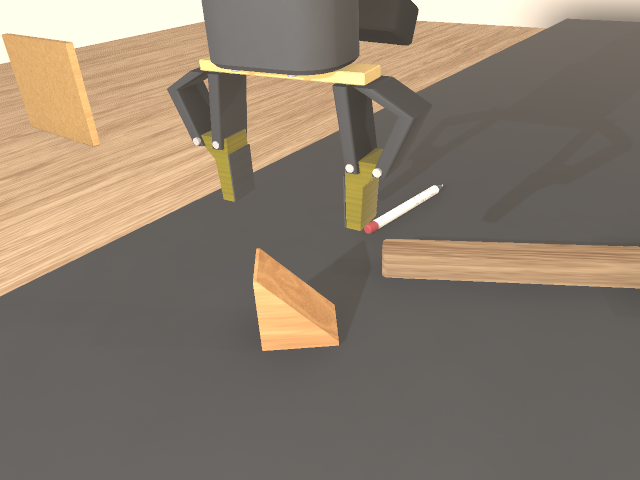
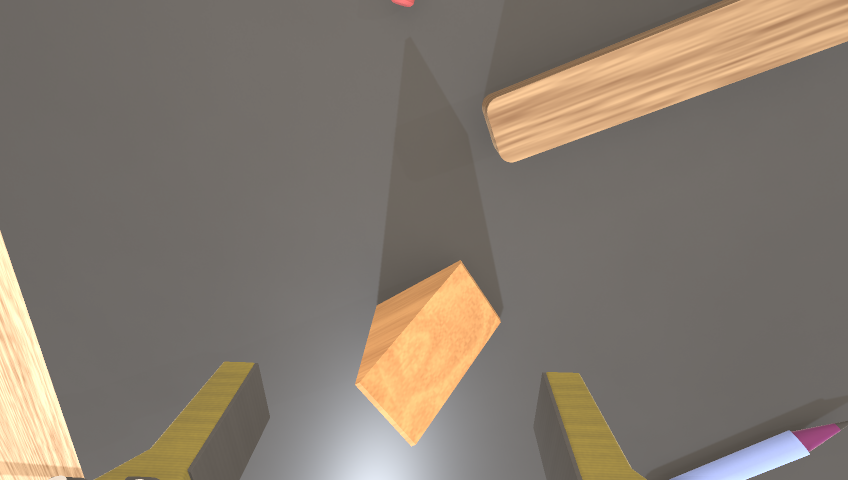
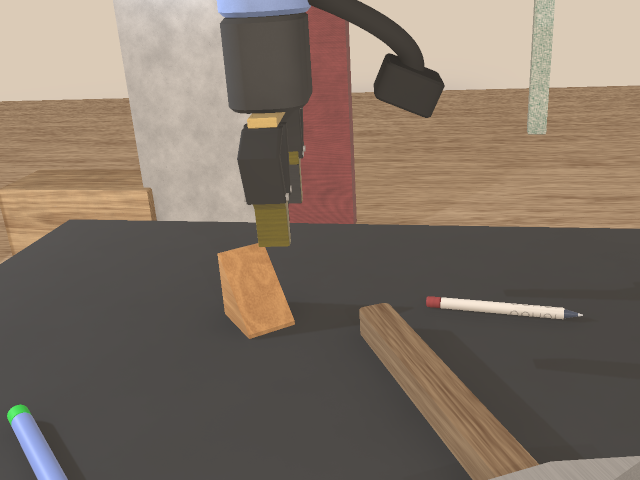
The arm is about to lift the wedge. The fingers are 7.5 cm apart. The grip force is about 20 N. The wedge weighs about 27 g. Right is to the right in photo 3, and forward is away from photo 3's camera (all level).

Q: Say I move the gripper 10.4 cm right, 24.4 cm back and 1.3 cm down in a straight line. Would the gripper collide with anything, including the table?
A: No.
